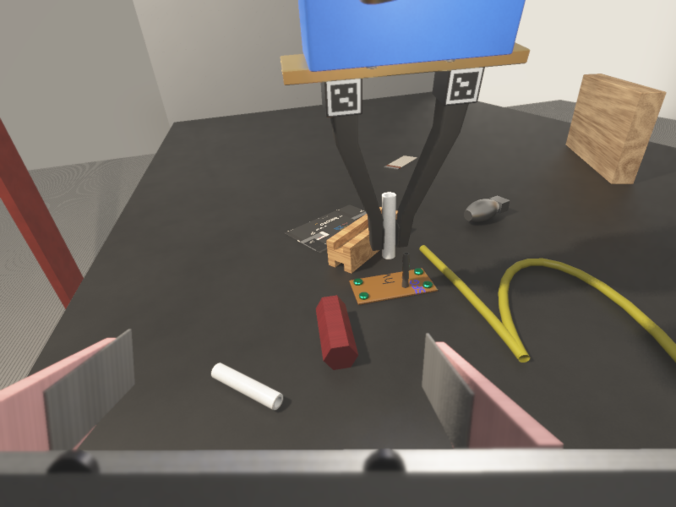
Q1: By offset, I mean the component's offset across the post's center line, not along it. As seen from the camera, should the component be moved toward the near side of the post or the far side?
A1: far

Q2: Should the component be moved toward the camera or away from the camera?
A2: away from the camera

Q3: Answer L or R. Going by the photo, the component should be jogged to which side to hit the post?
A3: R

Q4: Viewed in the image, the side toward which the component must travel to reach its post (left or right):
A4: Right

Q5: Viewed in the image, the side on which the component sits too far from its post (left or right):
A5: Left
